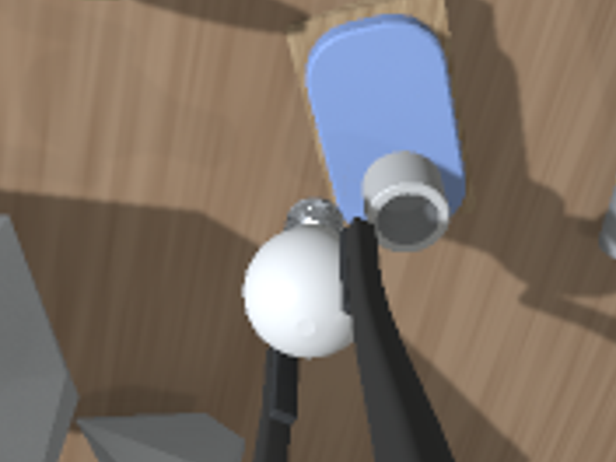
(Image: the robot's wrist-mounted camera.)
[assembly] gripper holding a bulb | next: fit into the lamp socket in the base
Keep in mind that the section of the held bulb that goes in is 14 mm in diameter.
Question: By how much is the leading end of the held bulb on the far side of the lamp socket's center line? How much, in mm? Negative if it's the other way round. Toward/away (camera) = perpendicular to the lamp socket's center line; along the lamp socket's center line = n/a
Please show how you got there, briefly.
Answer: Leading end at x=315, y=223, lamp socket at x=408, y=219
Gap along the axis ≈ 7.2 mm
Pushed straight in, it lands at x=315, y=206
Its miss has a component of 23.0 px toward the camera
Scale that way ≈ 3.53 px/mm
Offset = 23.0 / 3.53 = 6.5 mm
Answer: -6.5

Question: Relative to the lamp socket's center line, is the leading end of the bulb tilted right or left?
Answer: Right

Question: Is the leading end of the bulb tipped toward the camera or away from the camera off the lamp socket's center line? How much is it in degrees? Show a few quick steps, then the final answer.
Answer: If it were straight, the bulb would be seen about 35° from end-on
It's seen about 26° from end-on
Its tail end leans 35 - 26 = 9° toward the camera, so its leading end points away from the camera
Answer: 9° away

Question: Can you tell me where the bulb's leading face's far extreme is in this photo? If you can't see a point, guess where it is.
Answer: x=318, y=250

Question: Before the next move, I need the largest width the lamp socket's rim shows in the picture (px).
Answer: 63

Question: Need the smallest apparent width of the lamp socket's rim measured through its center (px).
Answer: 51

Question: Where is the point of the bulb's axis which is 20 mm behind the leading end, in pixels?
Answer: x=311, y=267

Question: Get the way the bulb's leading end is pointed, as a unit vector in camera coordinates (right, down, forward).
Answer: [0.04, -0.41, 0.91]
